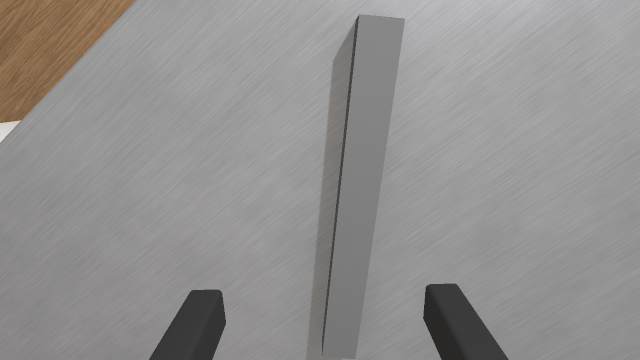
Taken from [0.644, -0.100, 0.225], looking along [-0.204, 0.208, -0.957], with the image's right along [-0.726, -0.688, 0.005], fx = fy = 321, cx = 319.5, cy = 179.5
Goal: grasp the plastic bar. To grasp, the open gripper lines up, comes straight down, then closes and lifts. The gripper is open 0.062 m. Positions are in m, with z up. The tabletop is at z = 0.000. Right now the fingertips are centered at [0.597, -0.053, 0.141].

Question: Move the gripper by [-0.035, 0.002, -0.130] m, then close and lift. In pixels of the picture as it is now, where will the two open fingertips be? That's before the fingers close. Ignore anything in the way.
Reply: [310, 216] and [396, 214]

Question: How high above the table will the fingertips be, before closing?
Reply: 0.011 m

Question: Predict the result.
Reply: It's held firmly, and lifts cleanly.
